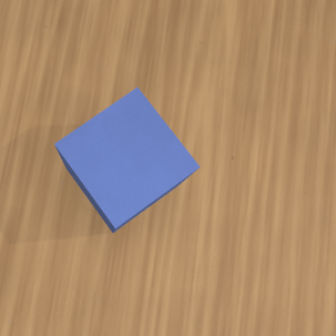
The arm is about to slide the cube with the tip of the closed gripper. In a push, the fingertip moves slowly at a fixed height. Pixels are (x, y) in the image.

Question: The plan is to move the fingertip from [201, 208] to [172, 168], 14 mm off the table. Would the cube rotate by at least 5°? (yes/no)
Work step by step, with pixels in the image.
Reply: In the image, it goes mostly up.
The center of mass is at [123, 167].
The push's line passes right of the center of mass.
Pushing up, right of the center of mass, turns it counterclockwise.
Answer: yes
